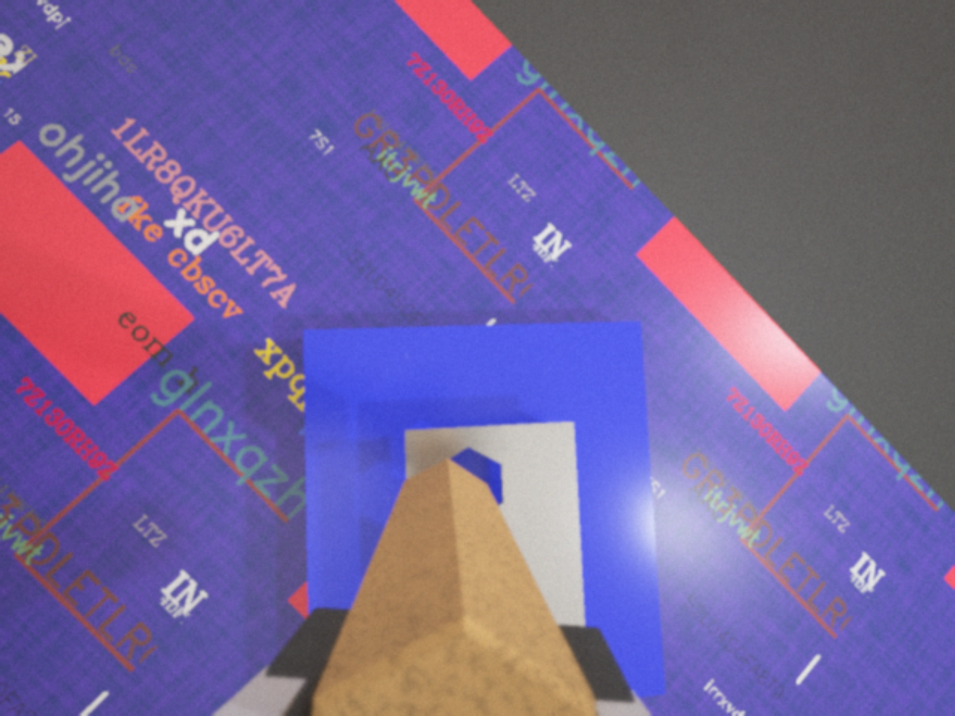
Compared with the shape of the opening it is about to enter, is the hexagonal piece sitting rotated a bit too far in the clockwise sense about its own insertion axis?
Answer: Yes
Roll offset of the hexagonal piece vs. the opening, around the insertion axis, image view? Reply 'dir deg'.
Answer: cw 6
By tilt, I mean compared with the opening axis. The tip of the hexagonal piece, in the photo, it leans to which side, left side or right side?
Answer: right
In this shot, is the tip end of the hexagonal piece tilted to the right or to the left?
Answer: It's tilted to the right.
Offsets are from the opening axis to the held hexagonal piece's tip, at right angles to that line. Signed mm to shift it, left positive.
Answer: -13.3 mm
